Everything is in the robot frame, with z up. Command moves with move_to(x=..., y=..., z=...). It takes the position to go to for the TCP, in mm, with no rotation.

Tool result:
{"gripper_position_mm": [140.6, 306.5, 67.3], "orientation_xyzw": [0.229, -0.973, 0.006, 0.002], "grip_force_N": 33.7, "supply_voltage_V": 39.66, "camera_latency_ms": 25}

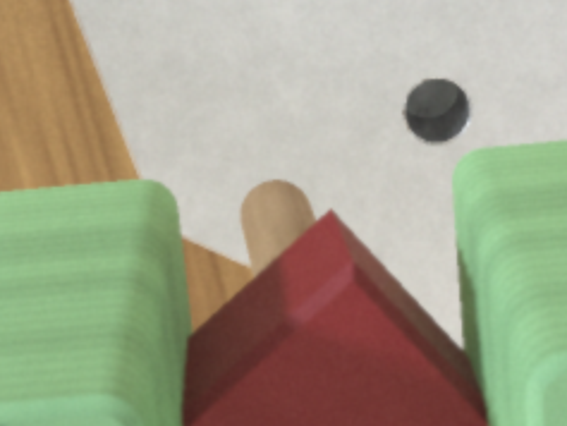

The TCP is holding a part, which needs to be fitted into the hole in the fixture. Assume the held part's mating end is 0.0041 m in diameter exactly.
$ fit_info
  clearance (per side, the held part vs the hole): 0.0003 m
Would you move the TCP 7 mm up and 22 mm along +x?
move_to(x=162.6, y=306.5, z=74.3)
